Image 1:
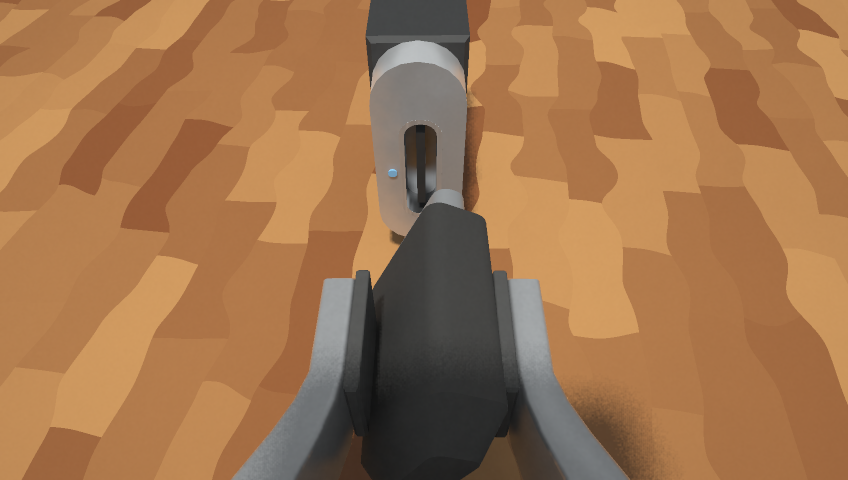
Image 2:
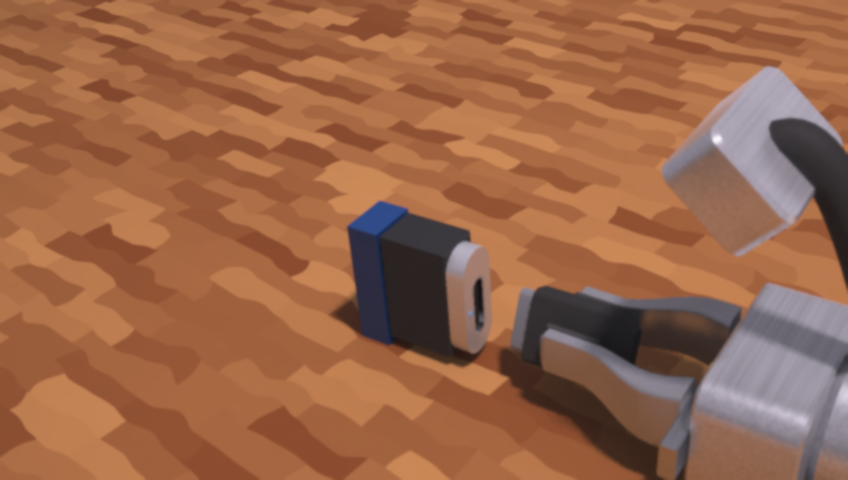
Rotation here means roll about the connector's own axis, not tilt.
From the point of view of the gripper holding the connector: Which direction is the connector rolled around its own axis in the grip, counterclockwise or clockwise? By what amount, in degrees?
25.2° clockwise
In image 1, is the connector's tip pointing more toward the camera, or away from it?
away
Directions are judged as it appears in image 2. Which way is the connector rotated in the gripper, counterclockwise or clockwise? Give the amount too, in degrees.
25.2° clockwise
